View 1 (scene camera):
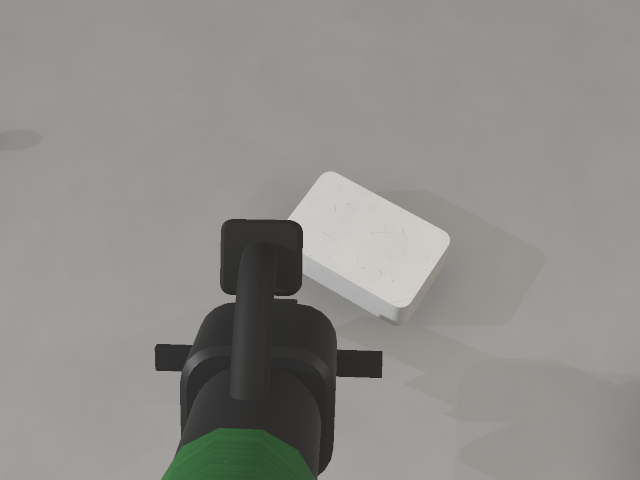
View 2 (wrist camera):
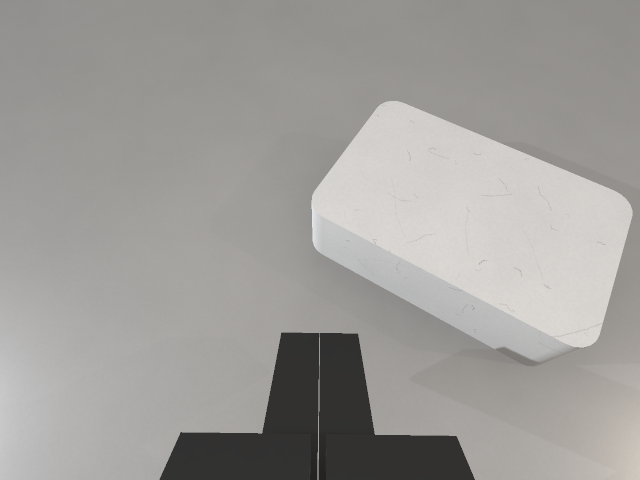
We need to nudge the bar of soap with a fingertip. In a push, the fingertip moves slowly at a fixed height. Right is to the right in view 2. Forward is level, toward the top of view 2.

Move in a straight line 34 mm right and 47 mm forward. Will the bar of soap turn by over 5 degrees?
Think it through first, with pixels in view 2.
The push goes from [319, 352] to [434, 190].
In view 2, it goes mostly up.
The center of mass is at [457, 224]. Projected to the push's height, it's at [465, 211].
The push's line passes left of the center of mass.
Pushing up, left of the center of mass, turns it clockwise.
Answer: Yes
